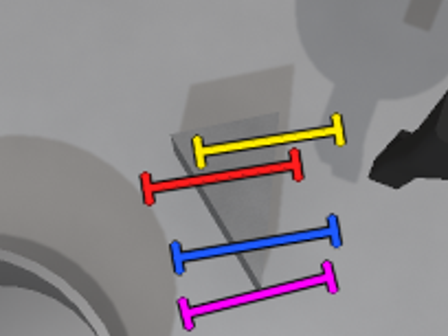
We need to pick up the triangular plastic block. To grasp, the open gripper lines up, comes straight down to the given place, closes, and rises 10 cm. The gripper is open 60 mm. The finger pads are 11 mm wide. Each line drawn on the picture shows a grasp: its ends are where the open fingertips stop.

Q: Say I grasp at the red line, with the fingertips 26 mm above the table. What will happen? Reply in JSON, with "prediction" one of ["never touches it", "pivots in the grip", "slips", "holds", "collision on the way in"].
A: {"prediction": "holds"}
